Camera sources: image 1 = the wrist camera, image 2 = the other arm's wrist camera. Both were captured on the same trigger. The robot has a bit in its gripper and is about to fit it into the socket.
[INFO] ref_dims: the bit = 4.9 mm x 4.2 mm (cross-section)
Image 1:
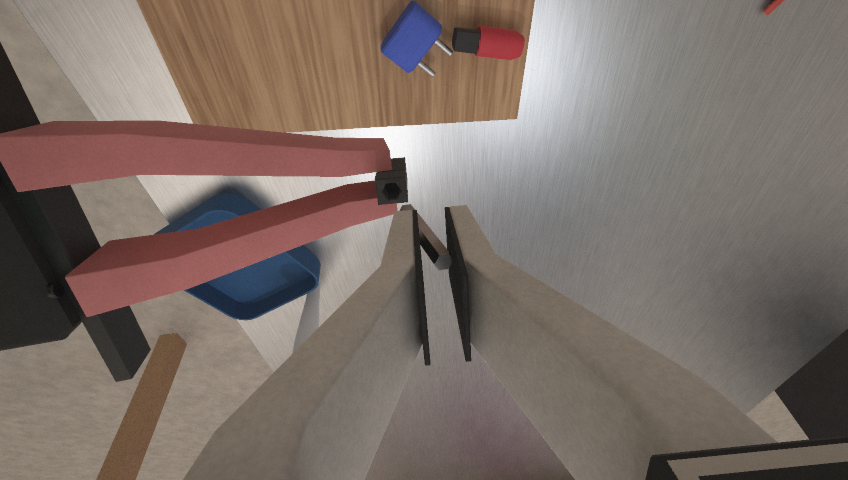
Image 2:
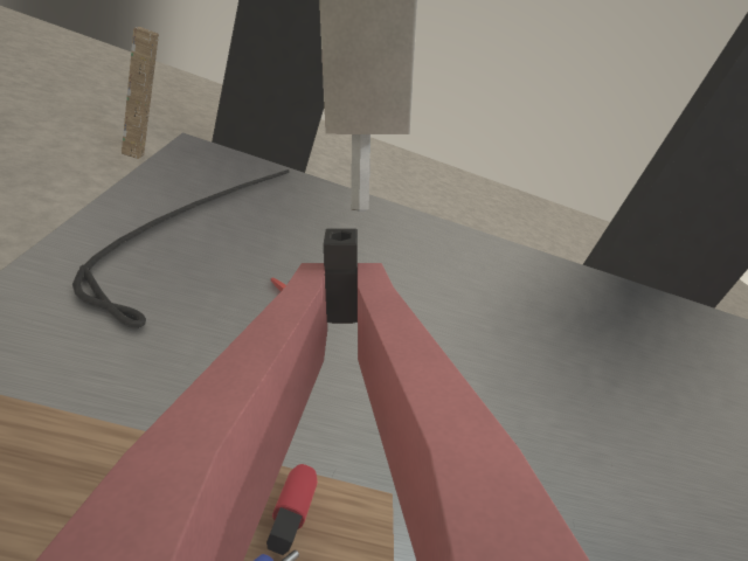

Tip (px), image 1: (406, 211)
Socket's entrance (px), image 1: (391, 191)
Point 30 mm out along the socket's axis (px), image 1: (387, 234)
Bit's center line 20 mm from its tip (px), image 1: (428, 240)
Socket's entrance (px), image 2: (340, 235)
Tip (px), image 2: (359, 209)
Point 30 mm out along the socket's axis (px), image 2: (337, 105)
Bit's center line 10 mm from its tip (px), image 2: (360, 167)
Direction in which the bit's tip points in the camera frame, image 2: [-0.03, 0.96, 0.27]
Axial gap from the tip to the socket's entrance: 5 mm
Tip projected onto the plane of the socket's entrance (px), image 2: (359, 228)
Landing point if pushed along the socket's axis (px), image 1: (406, 204)
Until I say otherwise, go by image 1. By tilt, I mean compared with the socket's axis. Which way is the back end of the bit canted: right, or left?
It's canted right.
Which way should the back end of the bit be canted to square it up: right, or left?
It should be canted left.
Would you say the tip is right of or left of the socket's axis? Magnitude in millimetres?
Right, 4 mm
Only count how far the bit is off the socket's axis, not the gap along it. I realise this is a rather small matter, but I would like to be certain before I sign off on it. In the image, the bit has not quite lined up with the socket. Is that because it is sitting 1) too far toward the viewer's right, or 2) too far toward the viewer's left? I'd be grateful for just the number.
1
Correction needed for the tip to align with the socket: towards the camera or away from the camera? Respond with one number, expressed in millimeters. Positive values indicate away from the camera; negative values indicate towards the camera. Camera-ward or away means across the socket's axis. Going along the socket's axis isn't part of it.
-4
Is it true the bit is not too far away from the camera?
No
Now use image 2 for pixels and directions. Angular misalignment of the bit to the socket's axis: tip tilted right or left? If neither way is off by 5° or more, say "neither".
neither
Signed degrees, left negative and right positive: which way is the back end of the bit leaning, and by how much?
+2°
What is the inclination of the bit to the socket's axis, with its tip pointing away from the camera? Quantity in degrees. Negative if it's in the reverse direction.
-15
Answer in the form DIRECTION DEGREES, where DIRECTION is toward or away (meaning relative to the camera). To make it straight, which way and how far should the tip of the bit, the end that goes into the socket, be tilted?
away 15
